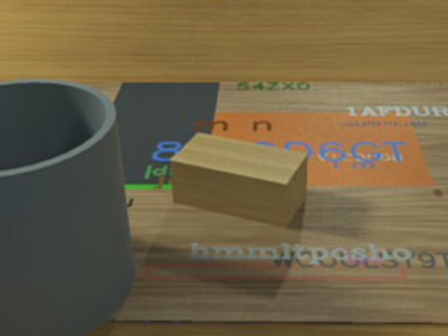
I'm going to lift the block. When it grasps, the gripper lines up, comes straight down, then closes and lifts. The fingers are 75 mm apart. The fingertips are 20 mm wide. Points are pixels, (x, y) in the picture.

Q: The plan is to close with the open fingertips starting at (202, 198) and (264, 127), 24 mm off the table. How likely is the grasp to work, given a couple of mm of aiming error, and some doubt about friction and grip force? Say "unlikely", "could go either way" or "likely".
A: could go either way
